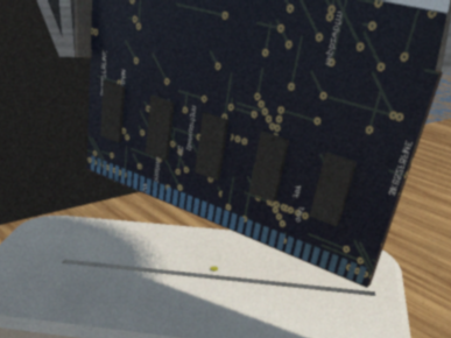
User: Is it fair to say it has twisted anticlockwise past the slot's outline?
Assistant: No

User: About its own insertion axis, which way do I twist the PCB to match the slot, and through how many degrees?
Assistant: Counterclockwise, through 26.7 degrees.

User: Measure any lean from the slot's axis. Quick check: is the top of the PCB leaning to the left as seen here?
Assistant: No.

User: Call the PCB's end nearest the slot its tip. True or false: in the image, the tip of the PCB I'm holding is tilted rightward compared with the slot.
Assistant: False

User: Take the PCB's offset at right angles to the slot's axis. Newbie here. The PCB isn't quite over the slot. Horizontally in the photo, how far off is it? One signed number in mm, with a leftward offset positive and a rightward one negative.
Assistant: +1 mm

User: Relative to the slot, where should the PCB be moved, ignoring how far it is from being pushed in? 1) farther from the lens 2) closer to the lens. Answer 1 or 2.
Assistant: 1
